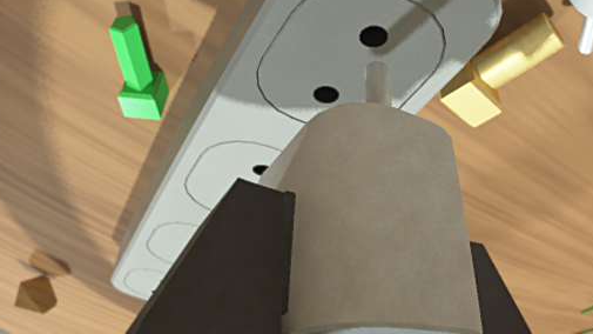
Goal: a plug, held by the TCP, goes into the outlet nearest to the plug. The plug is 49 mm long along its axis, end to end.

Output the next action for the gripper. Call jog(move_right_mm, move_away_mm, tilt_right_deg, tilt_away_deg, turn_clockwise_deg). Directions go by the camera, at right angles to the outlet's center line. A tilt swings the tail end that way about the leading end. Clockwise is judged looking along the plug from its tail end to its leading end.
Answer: jog(-0.1, 0.2, 0, 0, 0)
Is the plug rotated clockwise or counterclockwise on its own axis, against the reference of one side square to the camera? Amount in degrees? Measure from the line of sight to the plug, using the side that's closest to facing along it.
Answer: 31 degrees clockwise
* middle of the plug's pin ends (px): [349, 99]
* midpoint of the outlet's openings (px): [348, 67]
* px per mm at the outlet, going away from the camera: 3.5
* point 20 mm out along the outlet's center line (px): [349, 146]
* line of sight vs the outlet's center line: 44 degrees
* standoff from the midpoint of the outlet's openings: 9 mm
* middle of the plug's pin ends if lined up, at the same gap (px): [348, 99]
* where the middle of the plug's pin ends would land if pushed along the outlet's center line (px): [349, 66]
